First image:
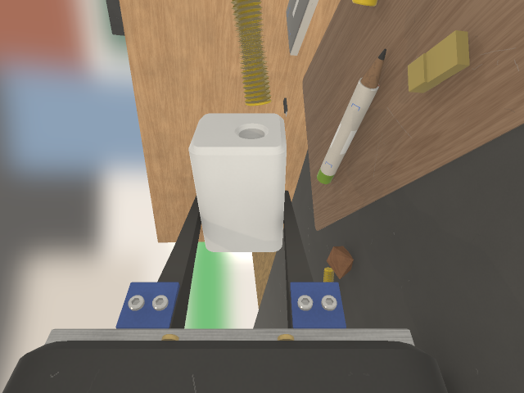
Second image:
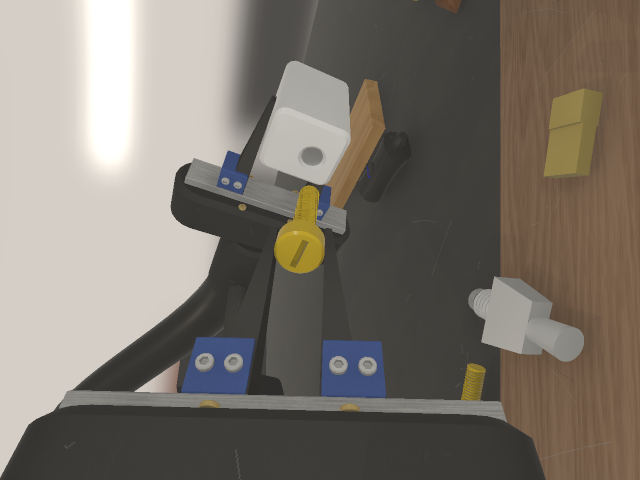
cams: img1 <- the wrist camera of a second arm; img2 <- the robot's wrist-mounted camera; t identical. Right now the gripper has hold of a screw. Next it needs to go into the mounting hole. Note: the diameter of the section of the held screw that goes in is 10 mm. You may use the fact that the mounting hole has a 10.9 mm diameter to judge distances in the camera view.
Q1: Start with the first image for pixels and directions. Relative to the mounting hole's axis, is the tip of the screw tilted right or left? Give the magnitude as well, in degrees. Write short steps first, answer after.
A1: Tip at [258, 103]
30 mm back along its center line: [246, 6]
If it were straight, that would be at [256, 6]
The difference has a component of 10.0 px left
At about 3.24 px/mm, that's 10.0 / 3.24 = 3.1 mm
Its back end leans asin(3.1 / 30) = 6° that way, so its tip points right
Answer: Right, 6 deg
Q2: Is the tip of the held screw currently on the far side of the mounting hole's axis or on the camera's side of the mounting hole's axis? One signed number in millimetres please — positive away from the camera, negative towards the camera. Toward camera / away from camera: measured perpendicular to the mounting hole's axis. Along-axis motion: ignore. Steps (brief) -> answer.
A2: The first image: tip at [258, 103], mounting hole at [251, 130]
The second image: tip at [309, 194], mounting hole at [312, 158]
Let g be the gap along the axis, d the offset away from the first image's camera, and s the offset to the right in the first image
s ≈ 2.9 mm
In the first image it looks 9.7 mm out along the axis: 0.89 g + 0.45 d - 0.01 s = 9.7
In the second image it looks 17.3 mm out along the axis: 0.55 g - 0.8 d + 0.22 s = 17.3
Solving: g = 15.9 mm, d = -9.9 mm
Answer: -9.9
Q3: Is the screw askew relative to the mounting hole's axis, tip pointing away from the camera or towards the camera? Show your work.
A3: If it were straight, the screw would be seen about 68° from end-on
It's seen about 81° from end-on
Its back end leans 81 - 68 = 13° away from the camera, so its tip points towards the camera
Answer: Towards
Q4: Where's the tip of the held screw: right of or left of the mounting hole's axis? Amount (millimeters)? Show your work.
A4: Tip at [258, 103], mounting hole at [251, 130]
Gap along the axis ≈ 15.8 mm
Pushed straight in, it lands at [259, 142]
Its miss has a component of 7.1 px right
Scale that way ≈ 2.49 px/mm
Offset = 7.1 / 2.49 = 2.9 mm
Answer: Right, 2.9 mm
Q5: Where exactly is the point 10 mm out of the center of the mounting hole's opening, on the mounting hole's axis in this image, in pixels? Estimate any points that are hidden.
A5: [250, 107]
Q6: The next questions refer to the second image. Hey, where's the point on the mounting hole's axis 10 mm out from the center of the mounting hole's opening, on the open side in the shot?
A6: [311, 170]
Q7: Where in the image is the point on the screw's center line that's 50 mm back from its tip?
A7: [299, 248]
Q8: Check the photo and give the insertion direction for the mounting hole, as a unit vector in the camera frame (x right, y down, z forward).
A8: [0.02, -0.71, 0.70]
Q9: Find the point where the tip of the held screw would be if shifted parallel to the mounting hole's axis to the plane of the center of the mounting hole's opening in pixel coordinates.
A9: [310, 175]
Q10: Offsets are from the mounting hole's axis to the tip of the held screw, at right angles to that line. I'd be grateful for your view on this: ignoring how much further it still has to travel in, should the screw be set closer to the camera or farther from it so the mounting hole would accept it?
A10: closer
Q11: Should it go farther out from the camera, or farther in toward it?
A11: Farther in toward the camera, 10.3 mm.
